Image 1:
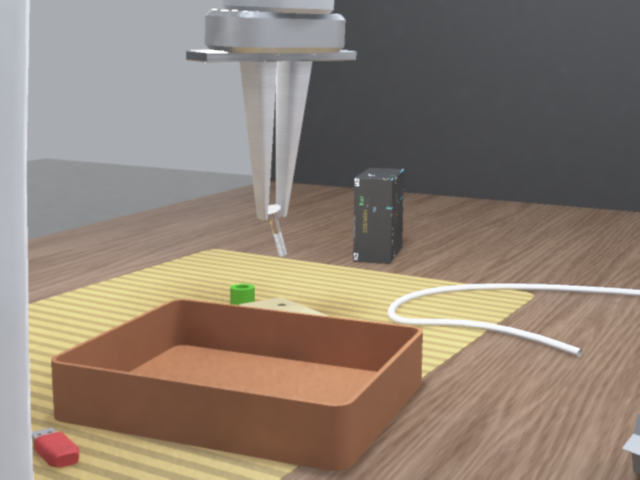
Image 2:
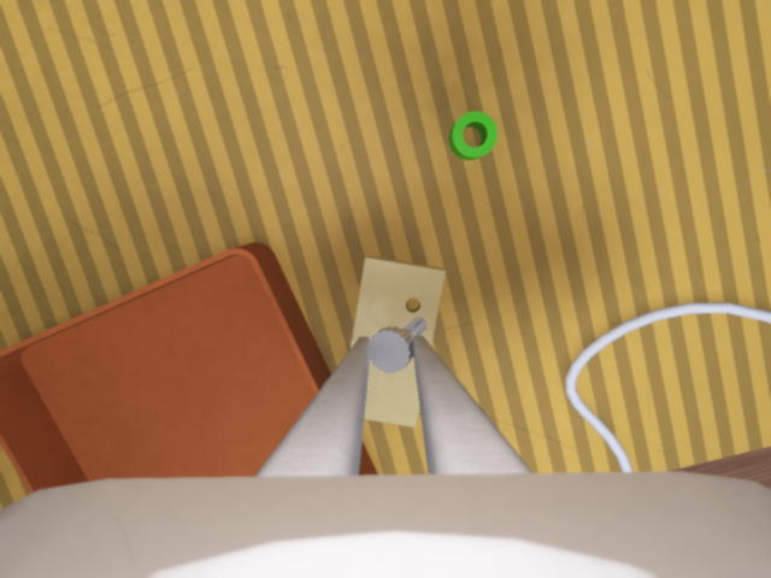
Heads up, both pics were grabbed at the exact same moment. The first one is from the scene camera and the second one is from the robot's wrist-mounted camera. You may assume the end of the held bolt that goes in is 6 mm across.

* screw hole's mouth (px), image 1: (281, 304)
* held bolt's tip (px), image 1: (282, 254)
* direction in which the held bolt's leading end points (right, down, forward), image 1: [0.21, 0.87, 0.44]
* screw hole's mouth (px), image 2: (413, 305)
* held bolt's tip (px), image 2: (419, 324)
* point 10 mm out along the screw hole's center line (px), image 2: (414, 309)
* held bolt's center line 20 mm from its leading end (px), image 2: (403, 338)
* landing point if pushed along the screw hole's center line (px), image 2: (415, 305)
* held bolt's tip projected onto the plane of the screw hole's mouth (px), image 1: (282, 304)
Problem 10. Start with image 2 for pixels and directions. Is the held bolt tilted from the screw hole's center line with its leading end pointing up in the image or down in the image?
up
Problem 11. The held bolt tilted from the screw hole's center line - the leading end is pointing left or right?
right
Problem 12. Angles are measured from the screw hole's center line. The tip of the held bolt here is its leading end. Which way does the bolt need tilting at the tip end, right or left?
Left
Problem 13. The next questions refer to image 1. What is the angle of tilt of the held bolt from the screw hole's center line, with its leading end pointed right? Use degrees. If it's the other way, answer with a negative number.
13
